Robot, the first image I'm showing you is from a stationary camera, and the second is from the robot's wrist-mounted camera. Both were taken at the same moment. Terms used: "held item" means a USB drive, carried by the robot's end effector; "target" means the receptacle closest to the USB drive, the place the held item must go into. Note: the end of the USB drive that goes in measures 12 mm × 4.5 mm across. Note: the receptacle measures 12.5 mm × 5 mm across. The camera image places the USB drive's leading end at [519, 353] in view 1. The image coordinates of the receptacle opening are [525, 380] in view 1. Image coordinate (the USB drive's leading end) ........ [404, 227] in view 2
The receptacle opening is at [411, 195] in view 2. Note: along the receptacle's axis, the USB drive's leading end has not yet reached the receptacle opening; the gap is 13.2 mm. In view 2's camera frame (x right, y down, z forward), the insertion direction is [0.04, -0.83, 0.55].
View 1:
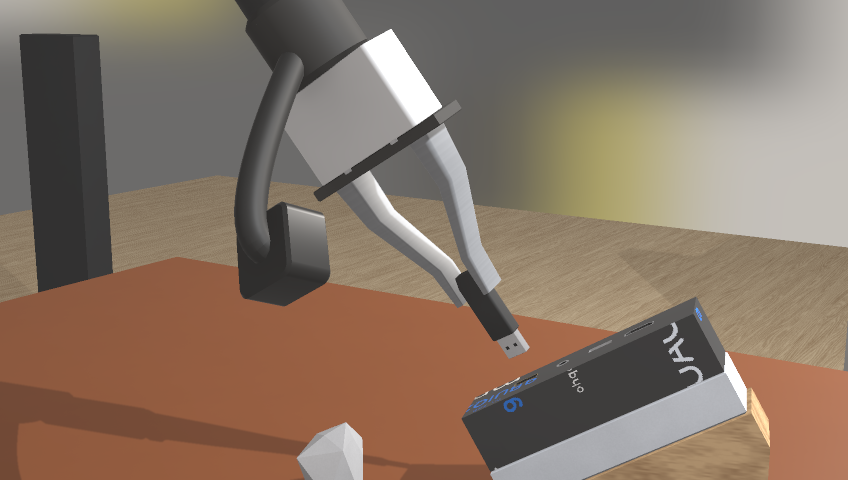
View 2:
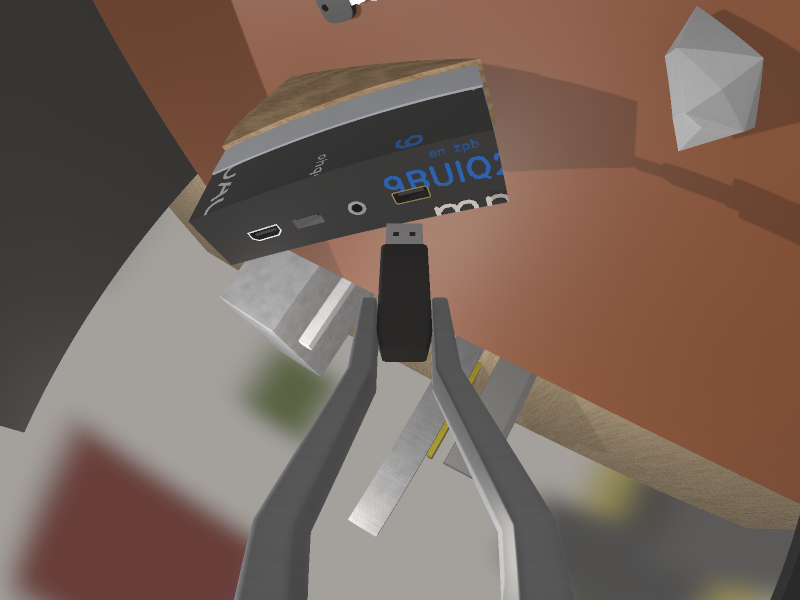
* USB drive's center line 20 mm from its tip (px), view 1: [497, 321]
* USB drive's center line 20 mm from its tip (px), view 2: [404, 270]
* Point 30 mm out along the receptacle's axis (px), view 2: [408, 260]
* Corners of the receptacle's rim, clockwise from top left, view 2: [392, 194], [426, 186], [430, 196], [397, 203]
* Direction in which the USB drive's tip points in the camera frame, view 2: [0.00, -0.77, 0.63]
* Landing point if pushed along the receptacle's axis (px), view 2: [405, 201]
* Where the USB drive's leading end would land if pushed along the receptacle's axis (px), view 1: [531, 376]

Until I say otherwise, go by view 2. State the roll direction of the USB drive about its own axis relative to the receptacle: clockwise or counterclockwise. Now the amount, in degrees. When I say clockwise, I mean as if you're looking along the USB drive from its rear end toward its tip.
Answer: 19° clockwise

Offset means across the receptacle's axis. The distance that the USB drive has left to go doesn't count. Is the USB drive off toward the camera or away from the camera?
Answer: away from the camera

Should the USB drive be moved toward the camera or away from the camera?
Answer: toward the camera

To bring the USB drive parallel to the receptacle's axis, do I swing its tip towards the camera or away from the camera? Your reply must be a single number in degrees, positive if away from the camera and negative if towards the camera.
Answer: -6

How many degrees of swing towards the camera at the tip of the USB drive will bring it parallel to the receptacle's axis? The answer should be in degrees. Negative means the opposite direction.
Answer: +6

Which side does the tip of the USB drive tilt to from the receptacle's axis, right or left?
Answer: Left

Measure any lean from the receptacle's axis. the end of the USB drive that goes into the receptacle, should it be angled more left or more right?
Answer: right

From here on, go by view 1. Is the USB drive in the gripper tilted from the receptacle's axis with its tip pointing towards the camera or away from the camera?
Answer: Away

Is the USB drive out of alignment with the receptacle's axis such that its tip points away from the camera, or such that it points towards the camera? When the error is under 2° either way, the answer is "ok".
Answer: Away
